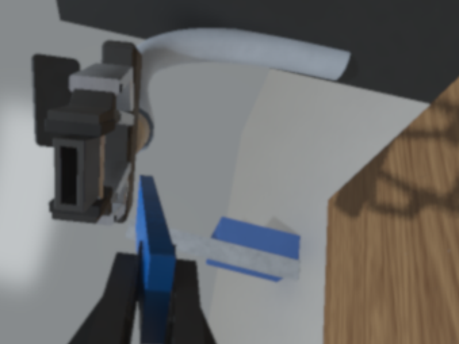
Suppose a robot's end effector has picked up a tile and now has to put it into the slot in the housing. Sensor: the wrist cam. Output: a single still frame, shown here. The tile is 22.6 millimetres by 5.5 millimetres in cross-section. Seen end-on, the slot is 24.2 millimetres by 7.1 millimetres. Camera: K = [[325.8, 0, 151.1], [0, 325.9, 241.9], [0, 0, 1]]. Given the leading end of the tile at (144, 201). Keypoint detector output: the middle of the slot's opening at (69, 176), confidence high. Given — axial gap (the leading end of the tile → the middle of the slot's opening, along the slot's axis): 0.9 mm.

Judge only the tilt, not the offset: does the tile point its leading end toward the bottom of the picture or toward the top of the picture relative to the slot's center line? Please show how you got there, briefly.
Leading end at (144, 201)
50 mm back along its center line: (150, 251)
If it were straight, that would be at (129, 243)
The difference has a component of 8.2 px toward the bottom of the picture
At about 3.31 px/mm, that's 8.2 / 3.31 = 2.5 mm
Its back end leans asin(2.5 / 50) = 3° that way, so its leading end points toward the top of the picture
Final answer: Up
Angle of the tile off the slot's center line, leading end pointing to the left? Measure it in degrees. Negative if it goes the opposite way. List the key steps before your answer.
Leading end at (144, 201)
50 mm back along its center line: (150, 251)
If it were straight, that would be at (129, 243)
The difference has a component of 20.2 px to the right
At about 3.54 px/mm, that's 20.2 / 3.54 = 5.7 mm
Its back end leans asin(5.7 / 50) = 7° that way, so its leading end points to the left
Final answer: 7
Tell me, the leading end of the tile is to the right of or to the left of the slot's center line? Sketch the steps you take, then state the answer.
Leading end at (144, 201), slot at (69, 176)
Gap along the axis ≈ 0.9 mm
Pushed straight in, it lands at (144, 201)
Its miss has a component of 74.0 px to the right
Scale that way ≈ 2.34 px/mm
Offset = 74.0 / 2.34 = 31.6 mm
Final answer: Right
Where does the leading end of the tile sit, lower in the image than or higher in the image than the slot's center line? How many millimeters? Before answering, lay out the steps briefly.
Leading end at (144, 201), slot at (69, 176)
Gap along the axis ≈ 0.9 mm
Pushed straight in, it lands at (144, 201)
Its miss has a component of 23.7 px toward the bottom of the picture
Scale that way ≈ 2.35 px/mm
Offset = 23.7 / 2.35 = 10.1 mm
Final answer: 10.1 mm lower
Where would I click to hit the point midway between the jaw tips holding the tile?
(154, 270)
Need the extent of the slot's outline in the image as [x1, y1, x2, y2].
[60, 146, 77, 205]
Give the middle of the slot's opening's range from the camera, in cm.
14.4 cm
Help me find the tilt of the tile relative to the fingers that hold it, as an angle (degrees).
14
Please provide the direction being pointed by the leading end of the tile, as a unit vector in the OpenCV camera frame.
[-0.06, -0.40, 0.92]
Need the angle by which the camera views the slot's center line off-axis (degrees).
19
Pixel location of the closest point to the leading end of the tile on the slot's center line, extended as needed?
(68, 177)
